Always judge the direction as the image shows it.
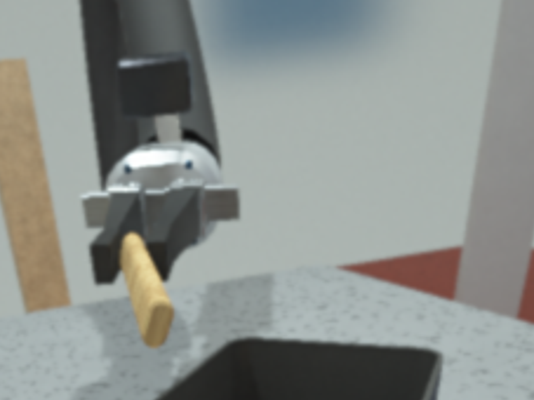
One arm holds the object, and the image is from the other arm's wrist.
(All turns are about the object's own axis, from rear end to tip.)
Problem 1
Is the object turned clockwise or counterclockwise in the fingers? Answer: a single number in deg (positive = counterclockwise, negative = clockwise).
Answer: -22
